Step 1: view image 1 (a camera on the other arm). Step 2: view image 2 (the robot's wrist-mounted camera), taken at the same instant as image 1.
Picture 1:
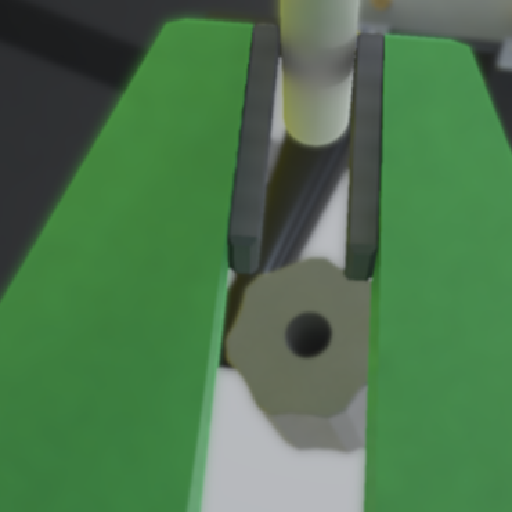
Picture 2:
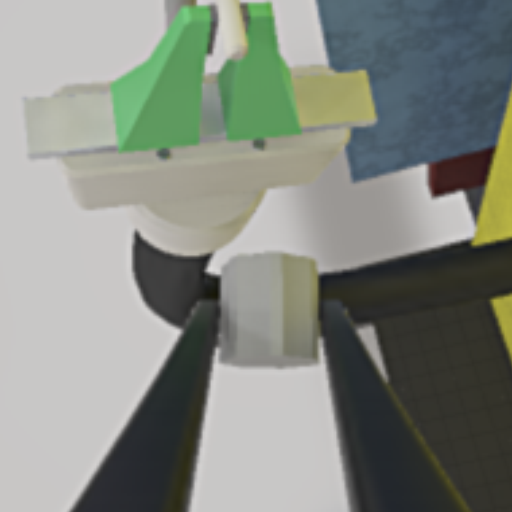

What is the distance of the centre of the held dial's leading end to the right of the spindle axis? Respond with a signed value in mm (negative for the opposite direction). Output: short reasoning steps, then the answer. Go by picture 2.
Leading end at [270, 265], spindle at [237, 56]
Gap along the axis ≈ 53.1 mm
Pushed straight on, it lands at [234, 66]
Its miss has a component of 4.4 px left
Scale that way ≈ 3.98 px/mm
Offset = 4.4 / 3.98 = 1.1 mm
=> -1.1
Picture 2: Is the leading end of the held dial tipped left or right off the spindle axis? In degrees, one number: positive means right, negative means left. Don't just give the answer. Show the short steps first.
Leading end at [270, 265]
20 mm back along its center line: [270, 354]
If it were straight, that would be at [285, 353]
The difference has a component of 15.6 px left
At about 4.63 px/mm, that's 15.6 / 4.63 = 3.4 mm
Its back end leans asin(3.4 / 20) = 10° that way, so its leading end points right
=> 10
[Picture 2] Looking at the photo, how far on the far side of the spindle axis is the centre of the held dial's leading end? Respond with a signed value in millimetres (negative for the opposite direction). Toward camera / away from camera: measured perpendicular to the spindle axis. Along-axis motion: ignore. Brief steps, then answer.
Picture 2: leading end at [270, 265], spindle at [237, 56]
Picture 1: leading end at [308, 334], spindle at [315, 121]
Let g be the gap along the axis, d the offset away from picture 2's camera, and s the offset to the right in picture 2
s ≈ -1.1 mm
In picture 2 it looks 46.6 mm out along the axis: 0.83 g + 0.56 d = 46.6
In picture 1 it looks 27.9 mm out along the axis: 0.45 g + 0.87 d - 0.21 s = 27.9
Solving: g = 53.3 mm, d = 4.2 mm
=> 4.2
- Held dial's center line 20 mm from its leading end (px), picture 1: [329, 376]
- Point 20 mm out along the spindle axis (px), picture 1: [312, 206]
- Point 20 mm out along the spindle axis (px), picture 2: [250, 127]
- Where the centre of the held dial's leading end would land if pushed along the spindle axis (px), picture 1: [314, 167]
